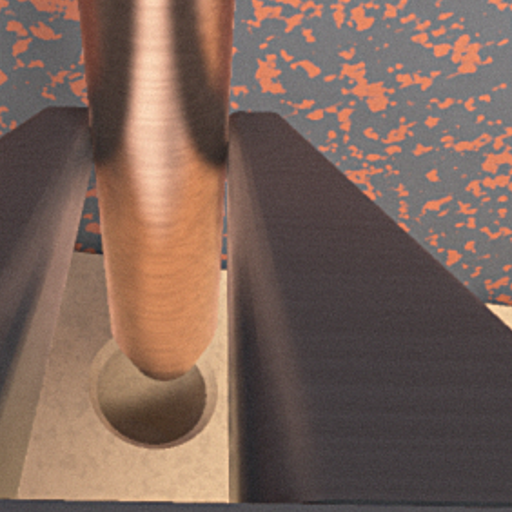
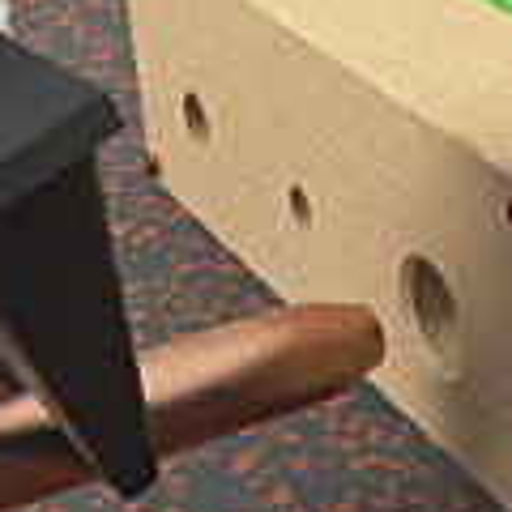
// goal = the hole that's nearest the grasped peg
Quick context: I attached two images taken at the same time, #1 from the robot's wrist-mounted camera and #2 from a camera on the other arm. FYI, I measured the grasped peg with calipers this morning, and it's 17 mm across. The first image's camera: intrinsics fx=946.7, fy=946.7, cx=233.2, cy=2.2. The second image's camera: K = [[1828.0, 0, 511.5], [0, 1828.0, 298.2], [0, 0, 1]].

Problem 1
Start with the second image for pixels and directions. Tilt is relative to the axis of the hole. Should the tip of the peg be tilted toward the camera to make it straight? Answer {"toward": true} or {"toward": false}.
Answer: {"toward": true}

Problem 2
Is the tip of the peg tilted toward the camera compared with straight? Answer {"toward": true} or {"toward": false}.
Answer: {"toward": false}

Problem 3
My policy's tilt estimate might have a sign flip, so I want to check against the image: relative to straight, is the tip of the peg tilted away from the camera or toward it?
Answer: The tip is tilted away from the camera.
